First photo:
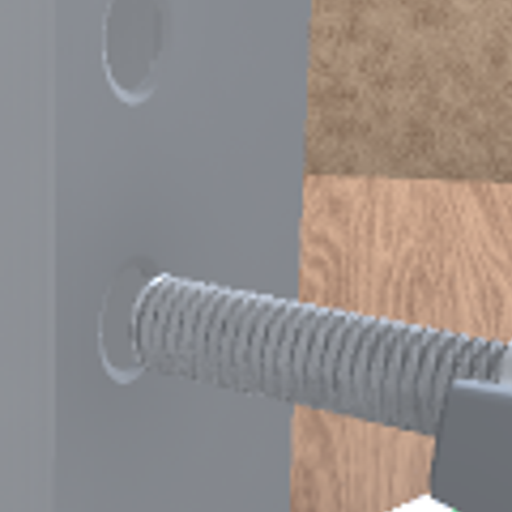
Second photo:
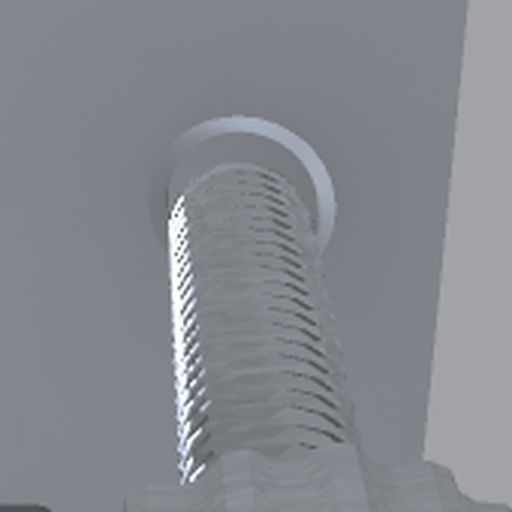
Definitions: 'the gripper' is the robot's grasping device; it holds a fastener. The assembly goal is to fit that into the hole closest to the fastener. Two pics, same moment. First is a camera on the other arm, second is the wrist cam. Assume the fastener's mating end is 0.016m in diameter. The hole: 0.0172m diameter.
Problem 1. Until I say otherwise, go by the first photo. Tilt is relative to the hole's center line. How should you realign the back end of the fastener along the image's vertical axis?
Tilt it up

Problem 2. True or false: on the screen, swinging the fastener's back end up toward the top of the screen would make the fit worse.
False

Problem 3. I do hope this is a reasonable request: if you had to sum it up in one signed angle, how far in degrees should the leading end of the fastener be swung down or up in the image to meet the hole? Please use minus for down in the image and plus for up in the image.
-2.3°

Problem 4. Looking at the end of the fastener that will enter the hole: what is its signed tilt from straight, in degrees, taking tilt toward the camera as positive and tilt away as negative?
-6.0°

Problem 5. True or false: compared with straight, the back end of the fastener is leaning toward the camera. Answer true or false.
true

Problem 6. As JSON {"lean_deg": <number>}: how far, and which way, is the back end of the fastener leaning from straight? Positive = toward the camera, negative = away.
{"lean_deg": 6.0}
